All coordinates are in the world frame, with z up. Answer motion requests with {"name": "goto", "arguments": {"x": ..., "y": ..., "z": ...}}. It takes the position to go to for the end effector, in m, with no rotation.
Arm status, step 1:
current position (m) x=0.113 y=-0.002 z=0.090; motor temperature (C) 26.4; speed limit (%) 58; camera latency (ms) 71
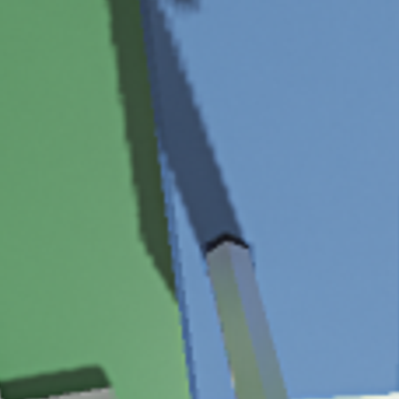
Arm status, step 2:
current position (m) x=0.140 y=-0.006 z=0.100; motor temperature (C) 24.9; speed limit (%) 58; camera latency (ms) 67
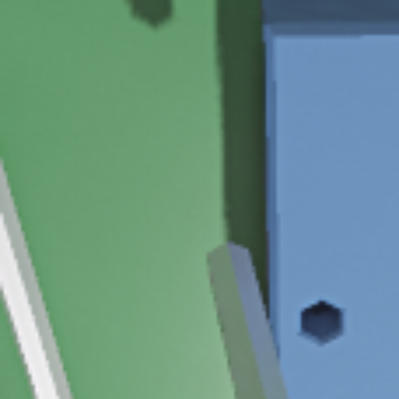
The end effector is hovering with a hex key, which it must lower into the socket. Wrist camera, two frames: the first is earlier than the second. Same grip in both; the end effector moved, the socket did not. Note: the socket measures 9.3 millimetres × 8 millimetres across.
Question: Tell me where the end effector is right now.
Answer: x=0.140 y=-0.006 z=0.100

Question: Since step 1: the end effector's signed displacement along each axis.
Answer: x=0.027 y=-0.004 z=0.010

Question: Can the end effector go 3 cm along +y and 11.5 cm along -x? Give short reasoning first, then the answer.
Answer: Now at x=0.140 y=-0.006 z=0.100
Move by x=-0.115 y=0.030 z=0.000
x: 0.140 - 0.115 = 0.025
y: -0.006 + 0.030 = 0.024
z: 0.100 + 0.000 = 0.100
So: {"name": "goto", "arguments": {"x": 0.025, "y": 0.024, "z": 0.100}}
